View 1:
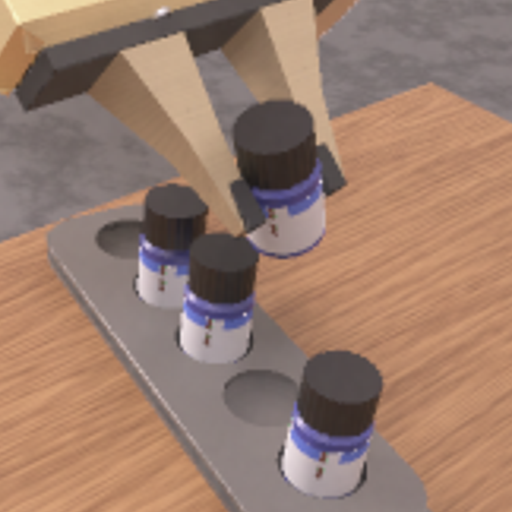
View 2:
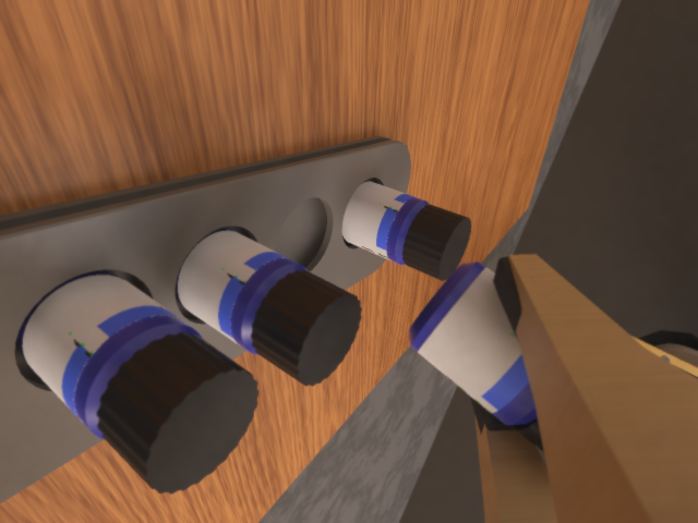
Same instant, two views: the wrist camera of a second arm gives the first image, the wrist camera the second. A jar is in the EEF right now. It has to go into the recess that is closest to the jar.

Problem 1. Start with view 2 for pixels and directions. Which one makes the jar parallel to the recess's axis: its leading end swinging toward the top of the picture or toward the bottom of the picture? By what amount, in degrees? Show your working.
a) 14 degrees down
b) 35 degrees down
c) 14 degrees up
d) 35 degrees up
Leading end at (435, 297)
20 mm back along its center line: (523, 365)
If it were straight, that would be at (538, 344)
The difference has a component of 26.0 px toward the bottom of the picture
At about 5.59 px/mm, that's 26.0 / 5.59 = 4.7 mm
Its back end leans asin(4.7 / 20) = 14° that way, so its leading end points toward the top of the picture
Answer: a

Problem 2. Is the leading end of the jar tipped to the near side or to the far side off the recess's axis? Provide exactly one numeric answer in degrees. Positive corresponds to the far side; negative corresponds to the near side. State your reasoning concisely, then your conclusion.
If it were straight, the jar would be seen about 74° from end-on
It's seen about 87° from end-on
Its back end leans 87 - 74 = 13° to the far side, so its leading end points to the near side
Answer: -13

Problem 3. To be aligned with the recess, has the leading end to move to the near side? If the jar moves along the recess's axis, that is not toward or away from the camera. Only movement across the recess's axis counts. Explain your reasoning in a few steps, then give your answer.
View 2: leading end at (435, 297), recess at (305, 239)
View 1: leading end at (287, 234), recess at (264, 397)
Let g be the gap along the axis, d the offset away from view 2's camera, and s the offset downward in view 2
s ≈ -0.4 mm
In view 2 it looks 27.6 mm out along the axis: 0.82 g + 0.57 d = 27.6
In view 1 it looks 44.2 mm out along the axis: 0.74 g - 0.67 d - 0.08 s = 44.2
Solving: g = 45.0 mm, d = -16.3 mm
Answer: No
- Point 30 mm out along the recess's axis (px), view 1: (278, 315)
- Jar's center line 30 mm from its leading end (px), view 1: (275, 150)
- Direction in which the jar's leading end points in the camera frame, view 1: [0.20, 0.58, 0.79]
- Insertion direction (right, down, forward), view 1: [-0.05, 0.74, 0.67]
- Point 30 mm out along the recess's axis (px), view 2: (398, 282)
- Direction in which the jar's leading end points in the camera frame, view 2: [-0.75, -0.61, 0.26]
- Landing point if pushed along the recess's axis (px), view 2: (271, 221)
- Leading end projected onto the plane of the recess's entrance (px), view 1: (266, 359)
